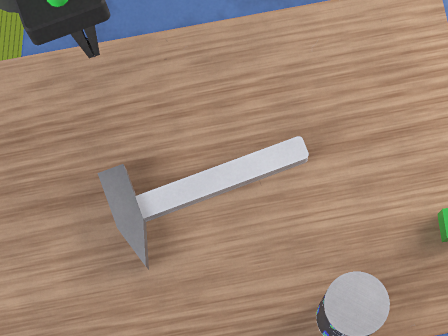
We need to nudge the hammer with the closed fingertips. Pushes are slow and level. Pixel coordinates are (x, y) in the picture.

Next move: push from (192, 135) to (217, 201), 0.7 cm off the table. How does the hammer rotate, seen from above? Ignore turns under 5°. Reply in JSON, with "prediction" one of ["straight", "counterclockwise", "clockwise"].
{"prediction": "clockwise"}
